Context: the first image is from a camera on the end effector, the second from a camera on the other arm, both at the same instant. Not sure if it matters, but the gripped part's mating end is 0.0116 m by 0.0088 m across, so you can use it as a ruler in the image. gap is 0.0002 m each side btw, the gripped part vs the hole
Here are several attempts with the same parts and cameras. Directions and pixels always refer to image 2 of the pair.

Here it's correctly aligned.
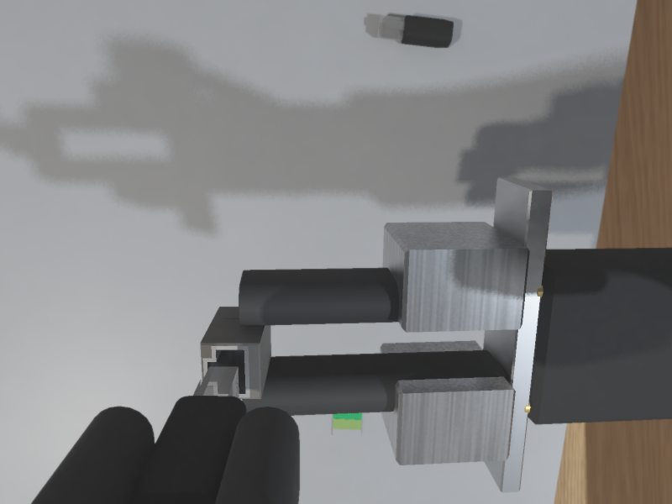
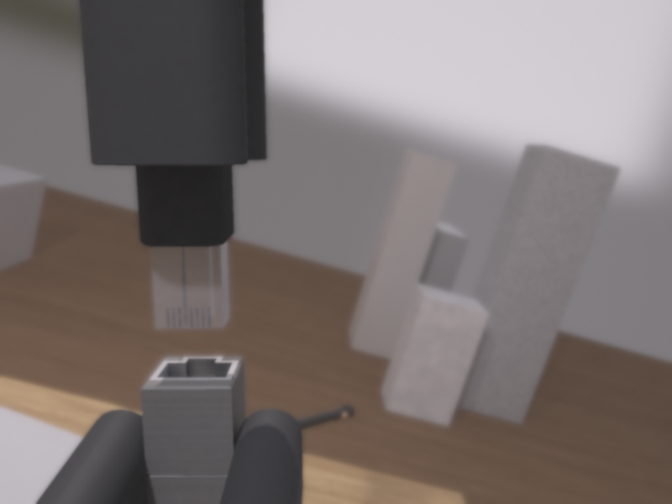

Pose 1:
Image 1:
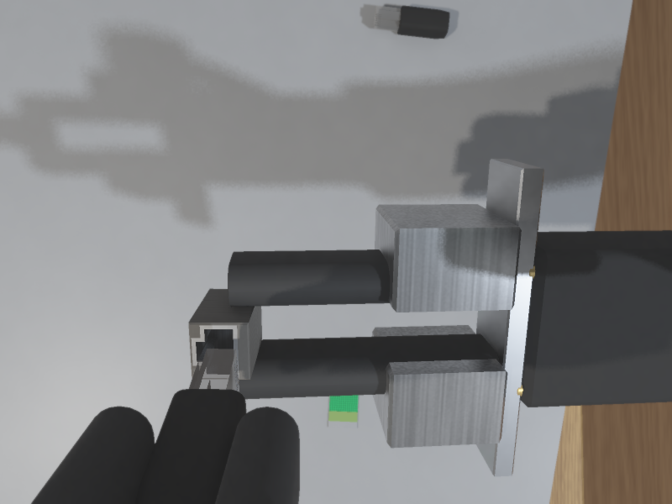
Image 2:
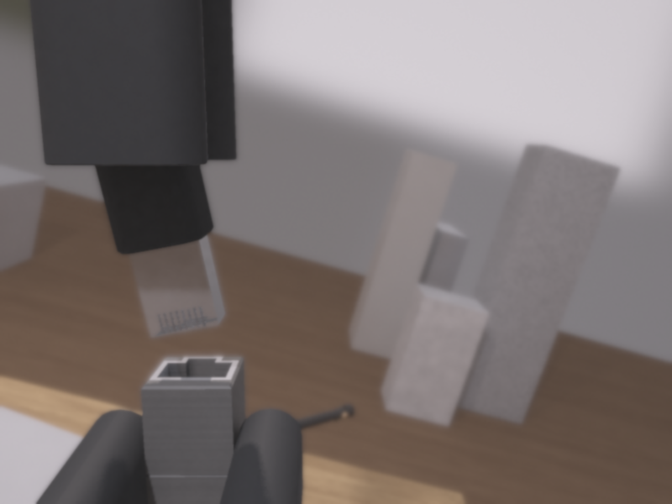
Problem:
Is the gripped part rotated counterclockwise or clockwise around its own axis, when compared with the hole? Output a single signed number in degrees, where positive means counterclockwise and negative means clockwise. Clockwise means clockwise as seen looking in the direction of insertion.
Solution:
0
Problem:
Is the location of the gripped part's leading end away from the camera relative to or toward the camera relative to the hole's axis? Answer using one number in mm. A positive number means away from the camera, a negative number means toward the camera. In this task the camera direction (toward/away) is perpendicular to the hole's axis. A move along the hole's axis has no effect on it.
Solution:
-2.5
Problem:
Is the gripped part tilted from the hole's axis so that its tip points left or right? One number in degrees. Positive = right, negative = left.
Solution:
10
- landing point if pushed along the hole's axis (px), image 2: [191, 375]
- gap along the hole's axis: 8.9 mm

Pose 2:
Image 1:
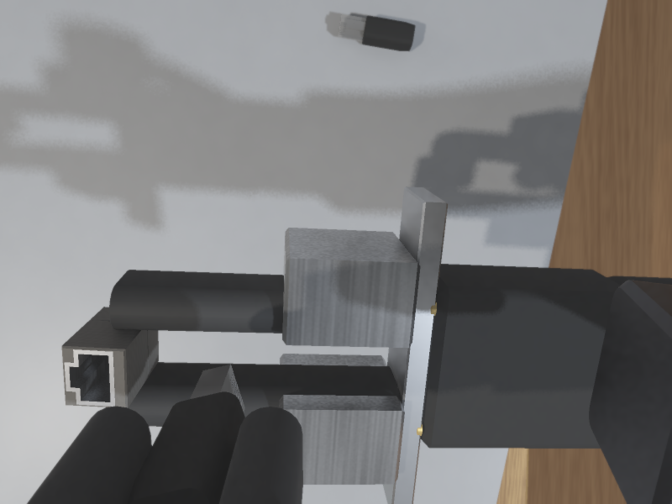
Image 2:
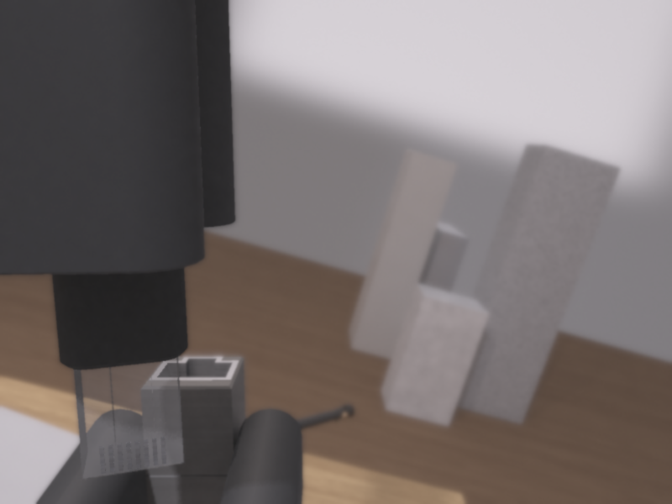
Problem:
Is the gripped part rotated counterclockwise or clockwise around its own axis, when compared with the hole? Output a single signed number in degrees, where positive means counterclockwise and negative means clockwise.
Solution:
18
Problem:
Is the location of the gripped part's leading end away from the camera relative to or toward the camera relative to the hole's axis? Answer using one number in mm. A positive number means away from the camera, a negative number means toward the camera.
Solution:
-28.5
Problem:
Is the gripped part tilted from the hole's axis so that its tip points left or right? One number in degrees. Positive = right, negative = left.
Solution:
0
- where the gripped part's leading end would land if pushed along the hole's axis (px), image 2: [135, 460]
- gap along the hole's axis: 0.4 mm

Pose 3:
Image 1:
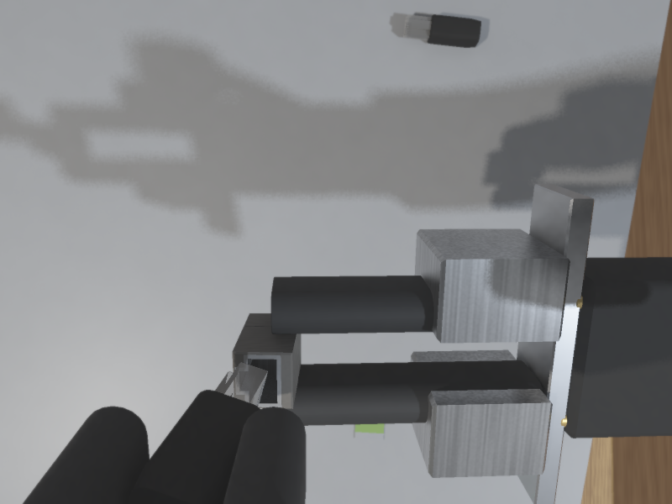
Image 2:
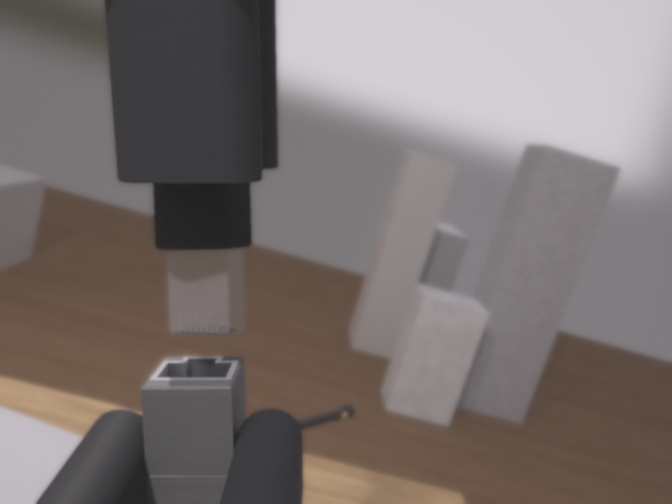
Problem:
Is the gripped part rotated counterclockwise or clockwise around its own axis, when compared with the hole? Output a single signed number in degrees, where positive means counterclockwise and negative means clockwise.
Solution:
-15
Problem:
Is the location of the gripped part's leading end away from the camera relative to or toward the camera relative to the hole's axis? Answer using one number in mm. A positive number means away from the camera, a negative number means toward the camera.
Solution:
1.7
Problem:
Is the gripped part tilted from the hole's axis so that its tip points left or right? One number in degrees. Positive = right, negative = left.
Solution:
-1
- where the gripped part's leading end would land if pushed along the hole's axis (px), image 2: [209, 365]
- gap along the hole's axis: 6.5 mm

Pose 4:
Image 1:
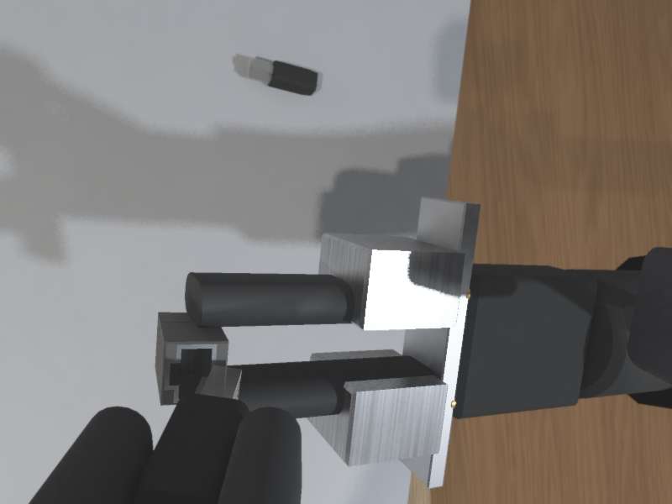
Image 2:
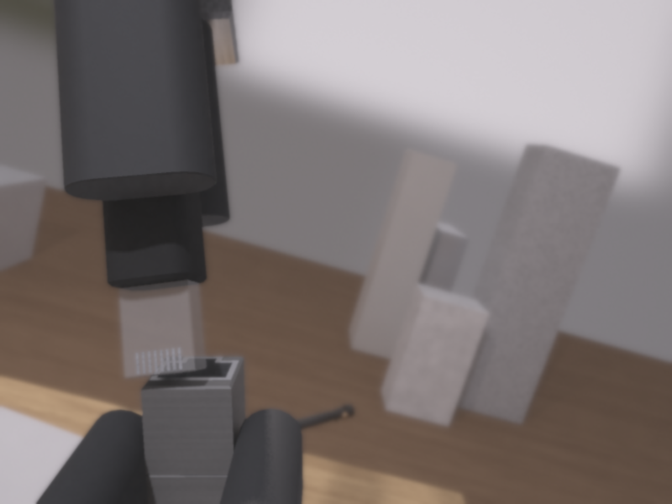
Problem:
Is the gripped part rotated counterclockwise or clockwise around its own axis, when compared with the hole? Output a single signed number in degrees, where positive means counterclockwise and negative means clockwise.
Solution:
-2
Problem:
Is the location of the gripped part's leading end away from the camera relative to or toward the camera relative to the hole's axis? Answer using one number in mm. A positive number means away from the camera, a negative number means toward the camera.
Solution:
-5.6
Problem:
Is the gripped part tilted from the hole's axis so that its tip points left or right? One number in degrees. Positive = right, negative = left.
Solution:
2
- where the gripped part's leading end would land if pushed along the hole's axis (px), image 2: [167, 385]
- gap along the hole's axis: 2.1 mm
